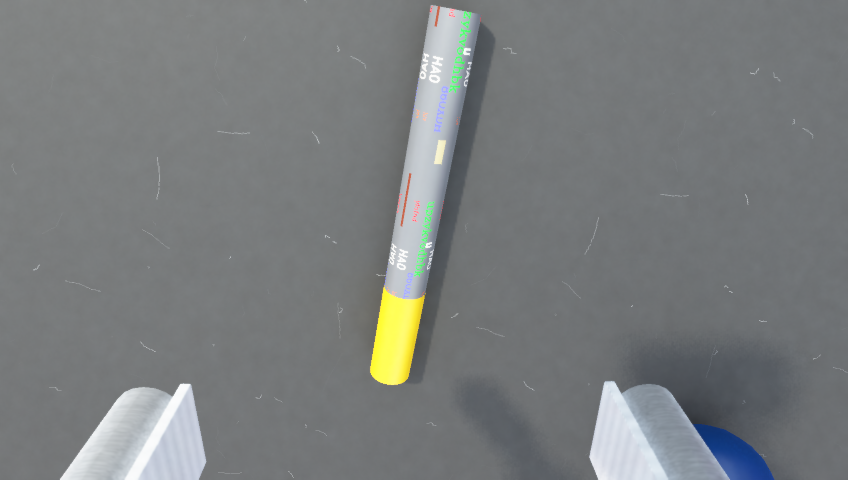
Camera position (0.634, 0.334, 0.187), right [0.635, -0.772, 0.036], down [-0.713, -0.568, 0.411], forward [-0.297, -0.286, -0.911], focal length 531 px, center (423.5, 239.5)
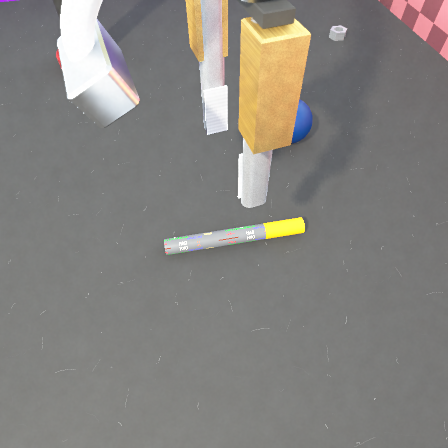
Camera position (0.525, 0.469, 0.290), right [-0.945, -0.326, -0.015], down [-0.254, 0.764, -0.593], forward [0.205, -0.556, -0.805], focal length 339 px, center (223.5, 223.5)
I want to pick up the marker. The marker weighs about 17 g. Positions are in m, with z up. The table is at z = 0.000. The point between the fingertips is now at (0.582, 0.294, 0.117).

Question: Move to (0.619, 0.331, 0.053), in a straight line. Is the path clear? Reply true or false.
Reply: true

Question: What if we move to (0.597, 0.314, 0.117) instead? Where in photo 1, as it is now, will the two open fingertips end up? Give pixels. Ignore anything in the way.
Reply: (127, 296) and (576, 296)
